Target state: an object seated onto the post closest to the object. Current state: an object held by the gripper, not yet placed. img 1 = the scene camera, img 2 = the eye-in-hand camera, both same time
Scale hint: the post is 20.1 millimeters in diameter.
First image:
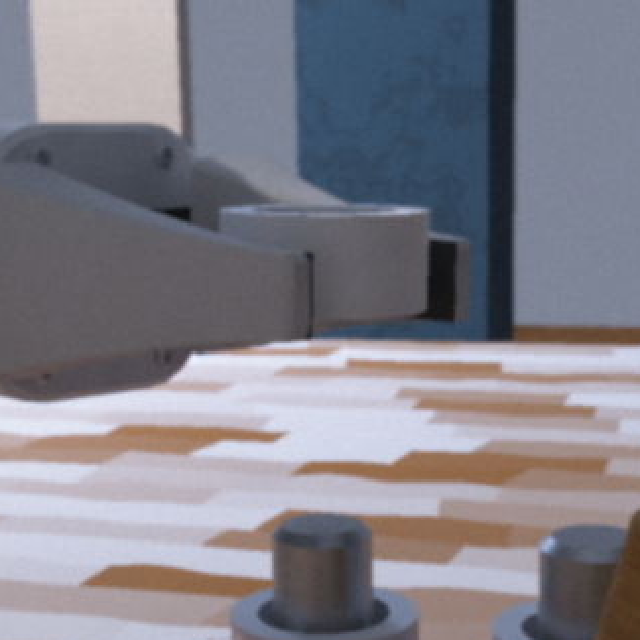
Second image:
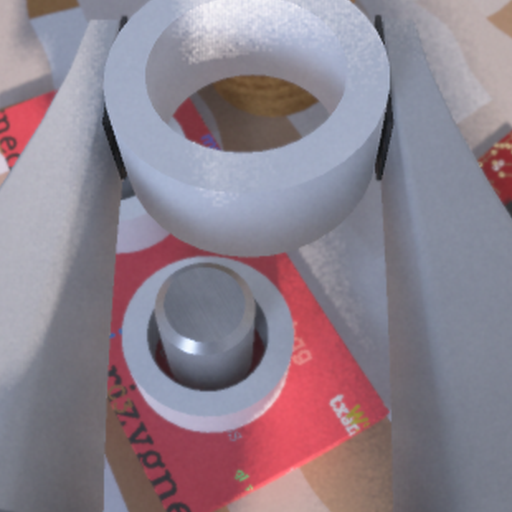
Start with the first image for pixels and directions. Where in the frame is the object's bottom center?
[322, 308]
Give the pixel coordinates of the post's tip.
[321, 524]
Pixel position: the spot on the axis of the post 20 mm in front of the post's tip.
[319, 426]
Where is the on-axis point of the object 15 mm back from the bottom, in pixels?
[323, 226]
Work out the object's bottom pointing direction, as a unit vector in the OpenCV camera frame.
[0.00, 0.98, 0.22]
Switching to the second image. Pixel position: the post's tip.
[204, 304]
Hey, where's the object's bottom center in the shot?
[250, 143]
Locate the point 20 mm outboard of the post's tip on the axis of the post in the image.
[200, 263]
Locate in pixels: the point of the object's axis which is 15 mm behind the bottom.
[246, 81]
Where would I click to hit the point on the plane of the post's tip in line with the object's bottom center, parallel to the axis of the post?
[246, 265]
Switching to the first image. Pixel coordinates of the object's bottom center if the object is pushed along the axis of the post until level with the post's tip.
[327, 541]
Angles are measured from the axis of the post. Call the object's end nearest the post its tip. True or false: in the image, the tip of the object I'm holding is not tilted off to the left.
False
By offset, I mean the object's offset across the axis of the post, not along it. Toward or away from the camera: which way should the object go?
Away from the camera
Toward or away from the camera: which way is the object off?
Toward the camera
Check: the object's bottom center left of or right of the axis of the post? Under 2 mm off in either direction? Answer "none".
none
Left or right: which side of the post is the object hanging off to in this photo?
right
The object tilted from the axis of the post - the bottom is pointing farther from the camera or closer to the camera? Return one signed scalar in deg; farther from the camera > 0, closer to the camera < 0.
-2
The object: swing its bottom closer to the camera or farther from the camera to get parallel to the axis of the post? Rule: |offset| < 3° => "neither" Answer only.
neither
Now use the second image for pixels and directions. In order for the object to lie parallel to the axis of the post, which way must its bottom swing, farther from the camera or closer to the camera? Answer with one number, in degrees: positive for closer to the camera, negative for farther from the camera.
0
